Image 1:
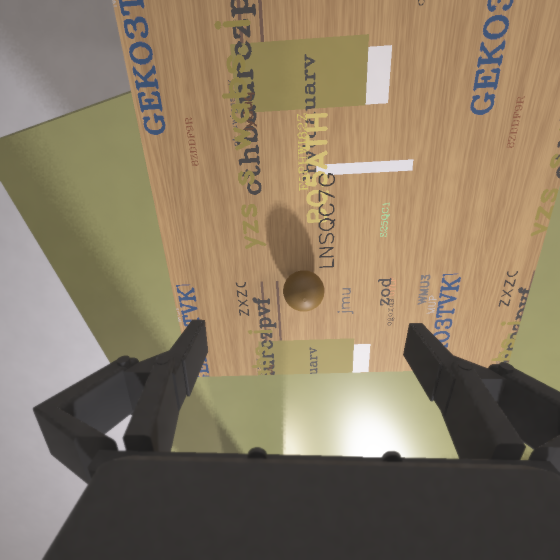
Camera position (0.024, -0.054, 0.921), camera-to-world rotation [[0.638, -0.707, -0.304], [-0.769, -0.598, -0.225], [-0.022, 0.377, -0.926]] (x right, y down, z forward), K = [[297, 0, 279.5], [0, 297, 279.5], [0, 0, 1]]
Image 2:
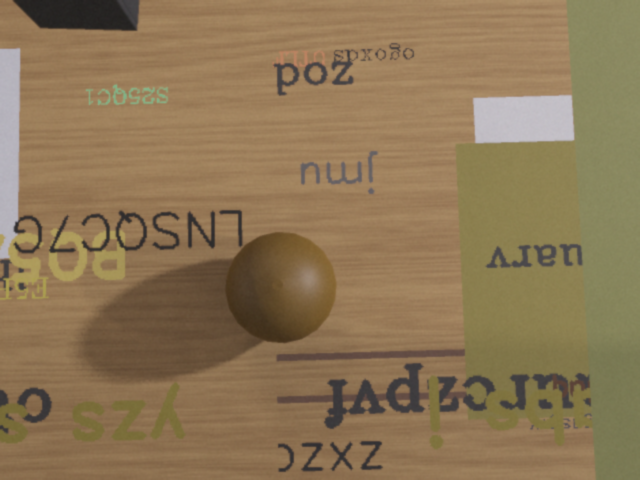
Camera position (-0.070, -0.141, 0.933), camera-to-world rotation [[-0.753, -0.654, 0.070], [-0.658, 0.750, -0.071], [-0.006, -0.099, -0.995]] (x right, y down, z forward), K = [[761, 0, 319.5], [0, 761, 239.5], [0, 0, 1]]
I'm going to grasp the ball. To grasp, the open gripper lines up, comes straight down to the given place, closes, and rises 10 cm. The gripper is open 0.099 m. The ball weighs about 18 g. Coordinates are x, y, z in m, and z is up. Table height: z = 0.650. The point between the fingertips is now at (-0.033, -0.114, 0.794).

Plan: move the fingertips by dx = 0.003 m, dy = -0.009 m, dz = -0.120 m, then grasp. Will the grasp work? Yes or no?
No
